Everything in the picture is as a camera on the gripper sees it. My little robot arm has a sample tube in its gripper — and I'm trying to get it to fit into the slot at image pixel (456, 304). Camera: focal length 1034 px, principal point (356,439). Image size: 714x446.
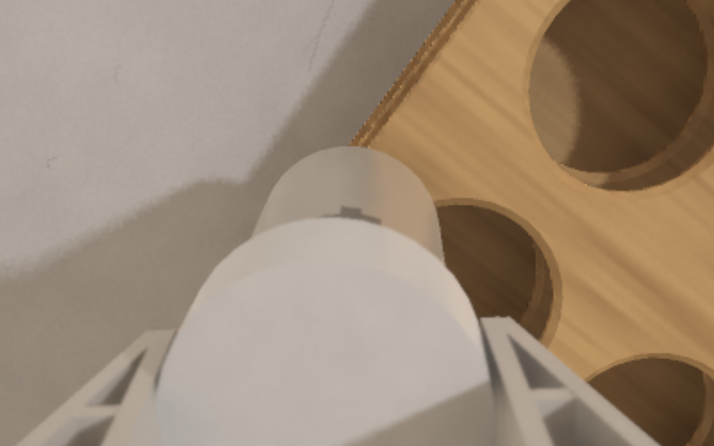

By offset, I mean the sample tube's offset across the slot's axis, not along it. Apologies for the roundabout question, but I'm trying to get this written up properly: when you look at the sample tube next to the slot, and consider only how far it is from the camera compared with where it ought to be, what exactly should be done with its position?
Move it farther from the camera

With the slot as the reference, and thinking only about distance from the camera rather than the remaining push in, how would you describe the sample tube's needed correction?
Further from the camera

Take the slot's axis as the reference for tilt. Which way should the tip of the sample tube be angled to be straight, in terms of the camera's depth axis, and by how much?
Away from the camera, 2°

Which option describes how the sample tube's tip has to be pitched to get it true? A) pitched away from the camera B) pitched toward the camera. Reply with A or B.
A

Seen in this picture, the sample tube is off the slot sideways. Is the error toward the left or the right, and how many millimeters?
Toward the left, 13.5 mm

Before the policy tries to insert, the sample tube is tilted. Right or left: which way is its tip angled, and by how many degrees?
Right, 2 degrees

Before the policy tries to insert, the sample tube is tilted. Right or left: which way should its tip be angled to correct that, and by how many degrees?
Left, 2 degrees
